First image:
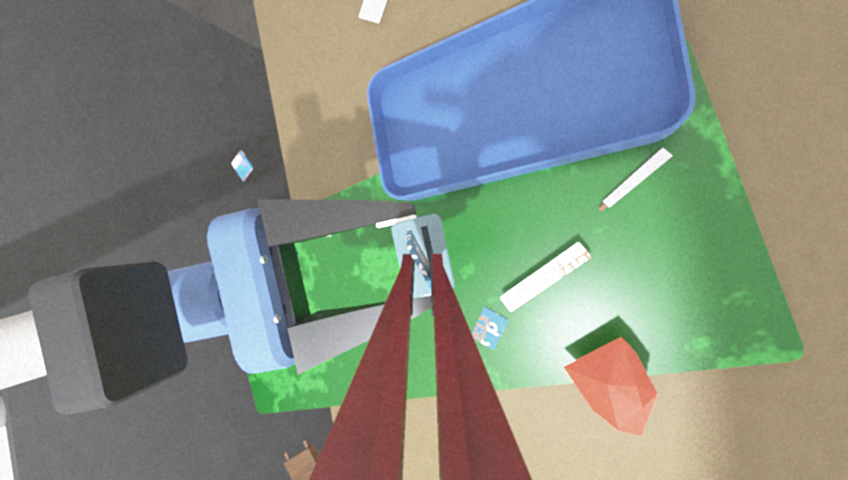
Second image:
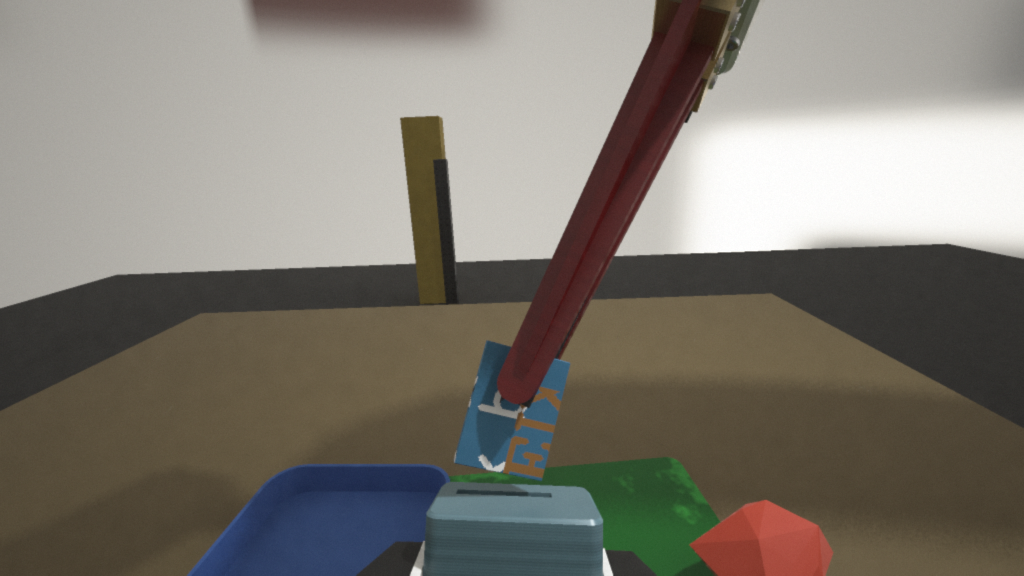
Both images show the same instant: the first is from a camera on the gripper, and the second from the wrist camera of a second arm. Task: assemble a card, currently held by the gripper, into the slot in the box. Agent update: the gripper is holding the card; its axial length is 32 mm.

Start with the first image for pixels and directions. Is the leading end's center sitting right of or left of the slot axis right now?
left
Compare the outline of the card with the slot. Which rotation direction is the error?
Counterclockwise
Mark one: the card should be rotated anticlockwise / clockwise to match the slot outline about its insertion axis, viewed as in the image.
clockwise
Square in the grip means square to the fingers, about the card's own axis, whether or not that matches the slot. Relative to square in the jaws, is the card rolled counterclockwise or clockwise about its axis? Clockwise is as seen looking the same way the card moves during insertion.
counterclockwise
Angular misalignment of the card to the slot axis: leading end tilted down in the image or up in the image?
up
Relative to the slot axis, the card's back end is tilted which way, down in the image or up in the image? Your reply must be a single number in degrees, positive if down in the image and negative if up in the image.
13
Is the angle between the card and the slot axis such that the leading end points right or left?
left
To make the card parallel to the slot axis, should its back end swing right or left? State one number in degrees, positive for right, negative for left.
-3
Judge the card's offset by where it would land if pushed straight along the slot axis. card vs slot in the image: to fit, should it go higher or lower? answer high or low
low
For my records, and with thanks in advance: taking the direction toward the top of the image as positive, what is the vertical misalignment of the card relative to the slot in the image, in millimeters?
+0.6 mm
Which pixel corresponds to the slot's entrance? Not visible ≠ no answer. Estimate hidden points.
(429, 249)
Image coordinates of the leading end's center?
(419, 249)
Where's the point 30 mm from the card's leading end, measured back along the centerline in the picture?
(422, 268)
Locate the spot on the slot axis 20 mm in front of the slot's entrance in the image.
(429, 251)
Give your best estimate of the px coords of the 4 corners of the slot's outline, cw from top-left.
(420, 226), (427, 225), (437, 272), (430, 273)
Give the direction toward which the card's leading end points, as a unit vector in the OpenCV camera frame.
[-0.05, -0.25, 0.97]
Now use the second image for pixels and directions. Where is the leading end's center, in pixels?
(498, 471)
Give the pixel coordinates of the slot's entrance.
(504, 493)
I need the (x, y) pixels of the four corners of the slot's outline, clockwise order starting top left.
(457, 489), (551, 493), (552, 497), (455, 493)
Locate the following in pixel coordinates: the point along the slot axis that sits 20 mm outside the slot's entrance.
(506, 416)
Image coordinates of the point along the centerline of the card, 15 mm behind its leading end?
(512, 414)
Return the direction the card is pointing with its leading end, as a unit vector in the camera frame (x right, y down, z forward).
[-0.26, 0.96, -0.14]
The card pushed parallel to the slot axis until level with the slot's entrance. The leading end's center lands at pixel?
(497, 499)
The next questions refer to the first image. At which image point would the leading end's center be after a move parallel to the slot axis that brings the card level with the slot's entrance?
(419, 248)
